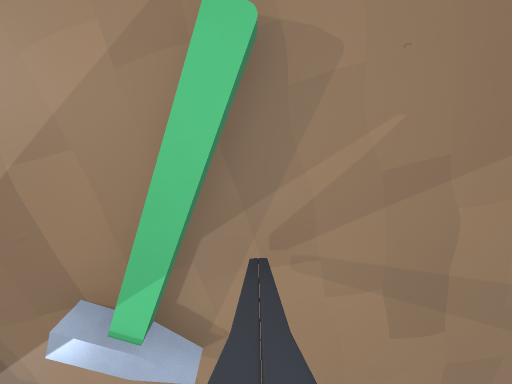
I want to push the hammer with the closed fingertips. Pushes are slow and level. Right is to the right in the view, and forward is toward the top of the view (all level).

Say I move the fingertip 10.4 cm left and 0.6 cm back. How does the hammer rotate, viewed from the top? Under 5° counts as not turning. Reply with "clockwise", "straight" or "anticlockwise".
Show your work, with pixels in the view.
The push goes from (258, 264) to (83, 274).
In the view, it goes mostly left.
The center of mass is at (126, 329).
The push's line passes above the center of mass.
Pushing left, above the center of mass, turns it counterclockwise.
Answer: anticlockwise

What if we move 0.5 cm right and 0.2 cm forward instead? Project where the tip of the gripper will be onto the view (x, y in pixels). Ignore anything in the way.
(266, 262)

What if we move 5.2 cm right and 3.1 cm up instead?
(376, 309)

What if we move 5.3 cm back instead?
(258, 331)

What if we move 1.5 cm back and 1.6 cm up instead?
(258, 306)
